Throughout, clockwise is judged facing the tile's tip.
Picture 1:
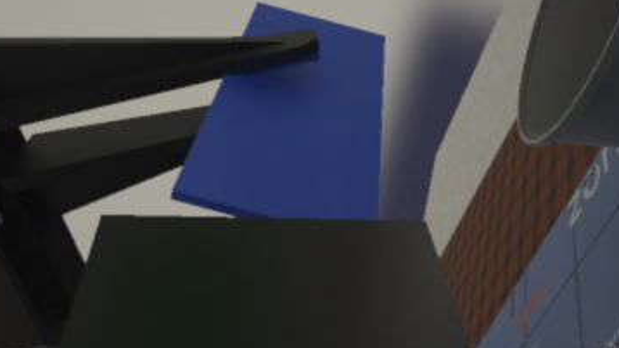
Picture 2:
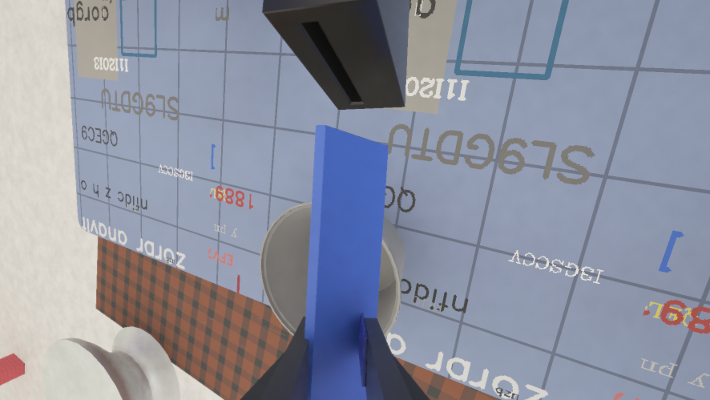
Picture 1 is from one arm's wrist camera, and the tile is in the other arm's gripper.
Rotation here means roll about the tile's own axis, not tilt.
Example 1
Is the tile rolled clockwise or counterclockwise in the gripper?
clockwise
